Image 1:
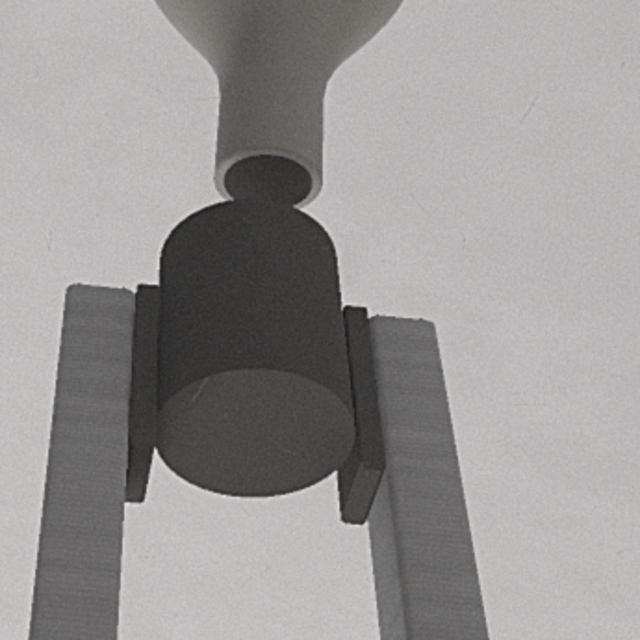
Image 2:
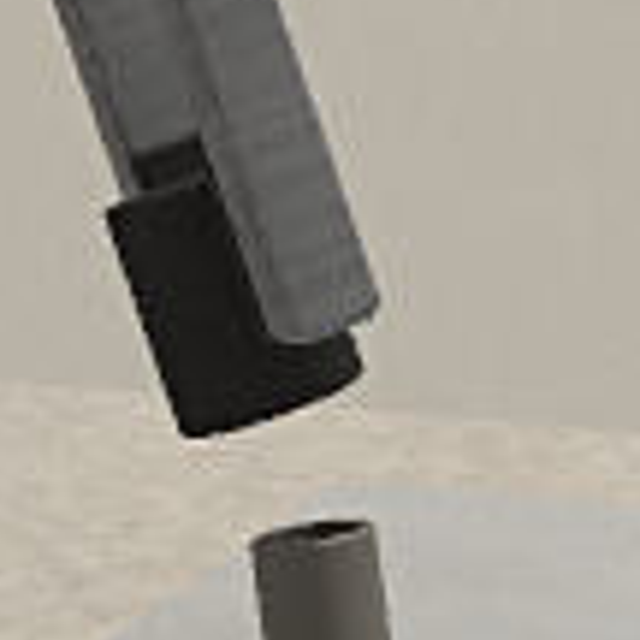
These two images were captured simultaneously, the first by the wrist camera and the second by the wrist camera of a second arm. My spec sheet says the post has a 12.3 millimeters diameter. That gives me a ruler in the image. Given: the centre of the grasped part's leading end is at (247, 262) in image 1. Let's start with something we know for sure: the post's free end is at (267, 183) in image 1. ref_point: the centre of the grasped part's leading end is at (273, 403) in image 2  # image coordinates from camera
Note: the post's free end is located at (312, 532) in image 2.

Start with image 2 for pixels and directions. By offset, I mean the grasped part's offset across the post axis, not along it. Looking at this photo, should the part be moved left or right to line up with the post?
It should be moved right.
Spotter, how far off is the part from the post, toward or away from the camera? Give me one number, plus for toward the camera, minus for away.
+3.0 mm
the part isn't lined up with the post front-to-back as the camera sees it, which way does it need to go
back, away from the camera
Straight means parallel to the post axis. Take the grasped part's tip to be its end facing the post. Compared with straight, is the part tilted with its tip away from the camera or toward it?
It's tilted with its tip away from the camera.
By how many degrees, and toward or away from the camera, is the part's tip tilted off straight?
1.7 degrees, away from the camera.
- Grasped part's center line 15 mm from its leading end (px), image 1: (251, 371)
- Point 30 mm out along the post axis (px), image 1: (257, 420)
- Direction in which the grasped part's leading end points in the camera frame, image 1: [0.03, -0.63, 0.77]
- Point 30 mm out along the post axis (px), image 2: (268, 225)
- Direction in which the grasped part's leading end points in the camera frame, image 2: [0.33, 0.95, 0.03]
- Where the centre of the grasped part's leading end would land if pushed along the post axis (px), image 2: (292, 540)
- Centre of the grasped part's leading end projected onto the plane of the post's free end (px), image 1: (253, 165)
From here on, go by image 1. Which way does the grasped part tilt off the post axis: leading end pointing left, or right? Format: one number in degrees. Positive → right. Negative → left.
-3.5
